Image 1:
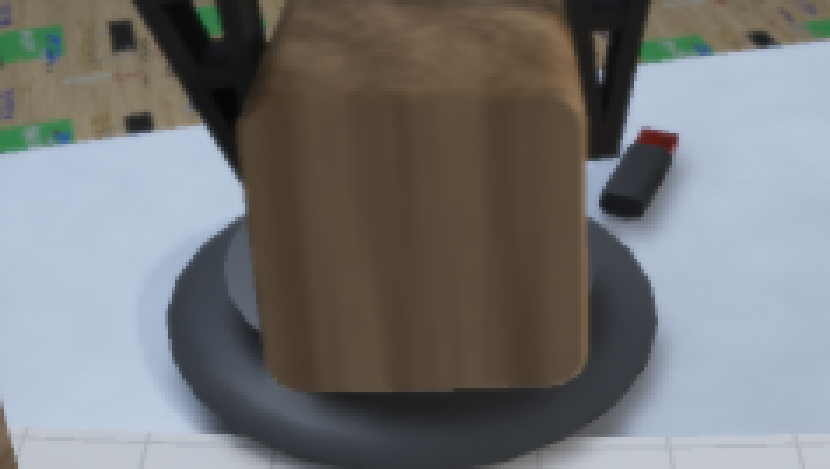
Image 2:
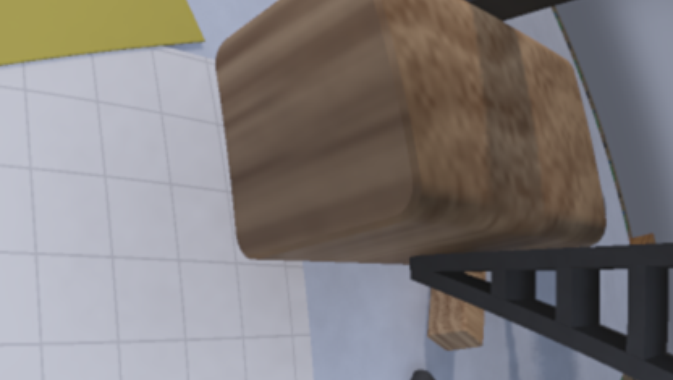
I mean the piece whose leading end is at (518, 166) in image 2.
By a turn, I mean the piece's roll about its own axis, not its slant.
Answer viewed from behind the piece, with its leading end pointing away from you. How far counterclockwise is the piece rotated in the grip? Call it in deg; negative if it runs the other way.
7
